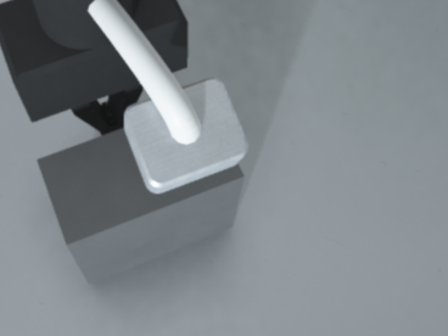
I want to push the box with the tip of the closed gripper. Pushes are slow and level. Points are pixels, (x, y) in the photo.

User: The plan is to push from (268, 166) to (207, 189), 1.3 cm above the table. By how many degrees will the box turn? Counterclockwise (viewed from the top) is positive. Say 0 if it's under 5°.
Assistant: 0
